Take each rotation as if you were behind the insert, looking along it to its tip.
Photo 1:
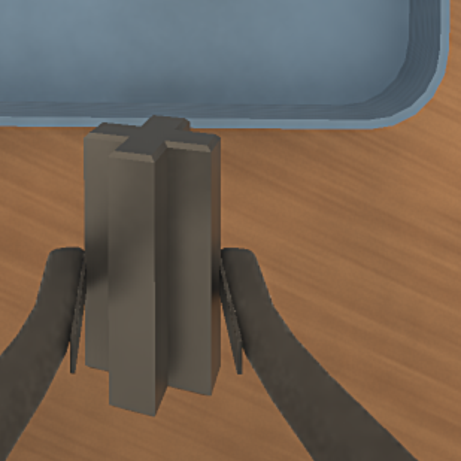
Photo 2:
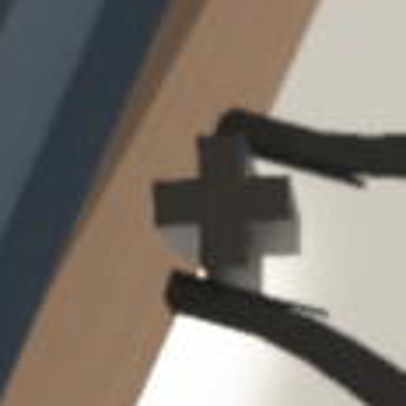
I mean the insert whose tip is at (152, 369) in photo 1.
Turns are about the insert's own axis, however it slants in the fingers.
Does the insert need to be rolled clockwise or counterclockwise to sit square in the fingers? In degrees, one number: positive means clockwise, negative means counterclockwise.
-19
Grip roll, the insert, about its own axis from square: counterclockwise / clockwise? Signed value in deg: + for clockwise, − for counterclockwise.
19
